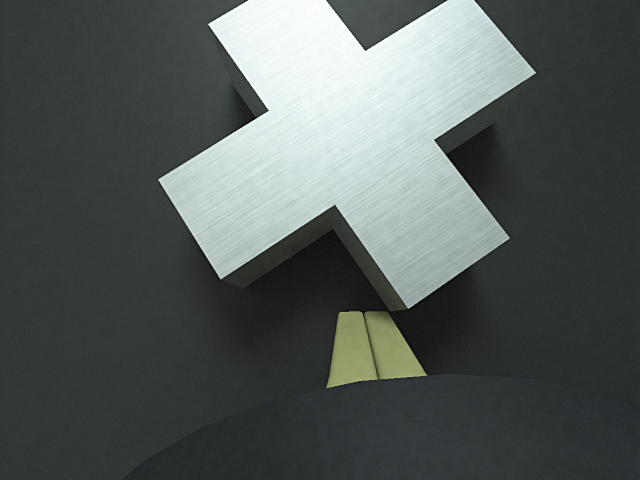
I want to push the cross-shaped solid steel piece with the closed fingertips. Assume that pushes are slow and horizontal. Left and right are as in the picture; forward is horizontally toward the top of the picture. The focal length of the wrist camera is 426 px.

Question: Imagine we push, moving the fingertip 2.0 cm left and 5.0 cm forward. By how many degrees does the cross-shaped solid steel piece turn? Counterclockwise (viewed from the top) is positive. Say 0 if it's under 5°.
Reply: -23

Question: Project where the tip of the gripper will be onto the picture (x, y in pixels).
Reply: [290, 146]

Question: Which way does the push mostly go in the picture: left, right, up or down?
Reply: up
